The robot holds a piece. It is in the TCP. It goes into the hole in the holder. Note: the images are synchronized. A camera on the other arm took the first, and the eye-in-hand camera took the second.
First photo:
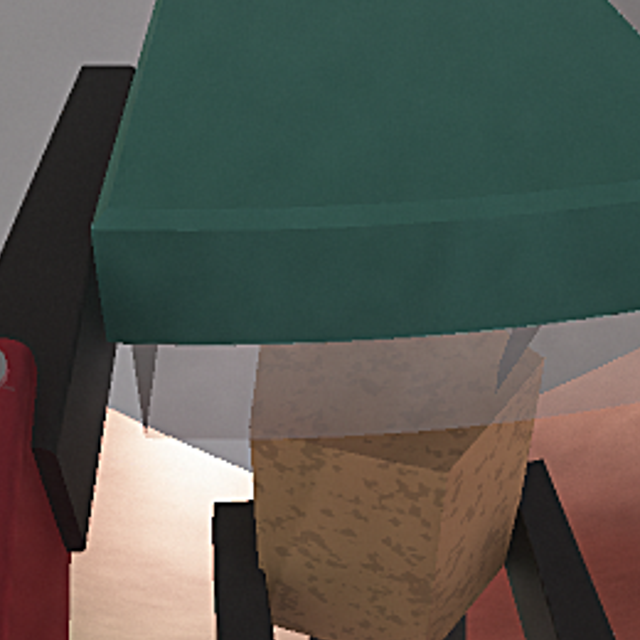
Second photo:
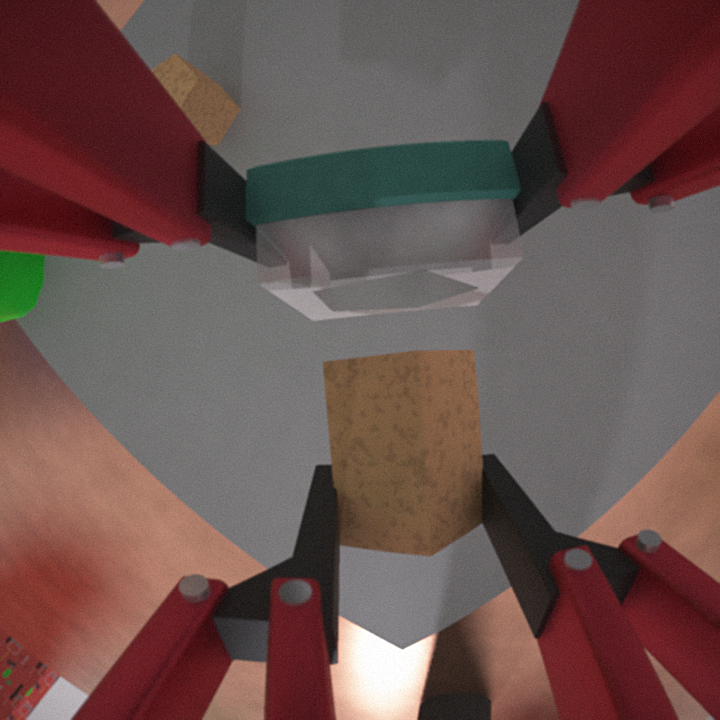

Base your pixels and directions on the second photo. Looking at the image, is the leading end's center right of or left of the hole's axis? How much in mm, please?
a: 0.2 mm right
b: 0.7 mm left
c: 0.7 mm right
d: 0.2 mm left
b
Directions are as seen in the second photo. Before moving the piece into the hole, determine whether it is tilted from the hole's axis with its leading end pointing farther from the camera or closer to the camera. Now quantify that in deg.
0°
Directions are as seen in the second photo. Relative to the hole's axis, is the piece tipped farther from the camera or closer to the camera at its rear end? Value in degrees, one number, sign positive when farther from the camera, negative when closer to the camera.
0
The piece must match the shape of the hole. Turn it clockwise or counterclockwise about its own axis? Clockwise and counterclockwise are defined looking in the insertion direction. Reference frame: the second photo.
clockwise
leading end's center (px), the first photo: (387, 364)
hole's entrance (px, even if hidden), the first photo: (399, 275)
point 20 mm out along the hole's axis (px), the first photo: (392, 410)
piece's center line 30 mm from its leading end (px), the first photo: (378, 526)
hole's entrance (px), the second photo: (393, 295)
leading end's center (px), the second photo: (396, 357)
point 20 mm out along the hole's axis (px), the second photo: (401, 385)
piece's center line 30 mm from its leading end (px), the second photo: (406, 489)
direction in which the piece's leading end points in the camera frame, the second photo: [-0.08, -0.99, 0.06]
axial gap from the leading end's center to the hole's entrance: 13.8 mm
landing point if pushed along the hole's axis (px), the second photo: (390, 296)
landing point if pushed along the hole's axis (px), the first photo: (390, 268)
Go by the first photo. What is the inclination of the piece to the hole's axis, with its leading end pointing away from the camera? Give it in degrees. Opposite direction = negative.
0
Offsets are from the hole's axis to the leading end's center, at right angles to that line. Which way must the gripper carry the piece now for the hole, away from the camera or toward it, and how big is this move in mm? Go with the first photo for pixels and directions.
Toward the camera, 1.2 mm.
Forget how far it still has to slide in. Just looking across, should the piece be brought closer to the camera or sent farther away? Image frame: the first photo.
closer
